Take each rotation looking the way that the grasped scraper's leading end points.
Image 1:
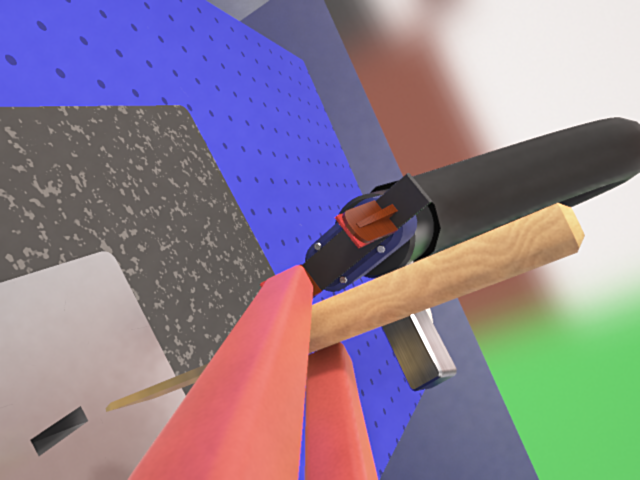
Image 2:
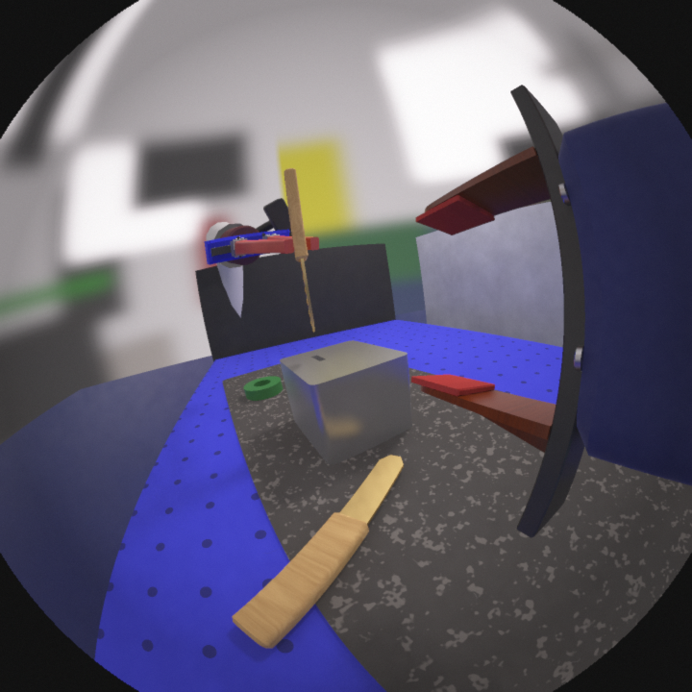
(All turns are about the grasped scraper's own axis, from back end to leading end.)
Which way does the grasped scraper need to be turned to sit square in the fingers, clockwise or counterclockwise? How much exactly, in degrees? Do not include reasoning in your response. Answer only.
27.1 degrees counterclockwise
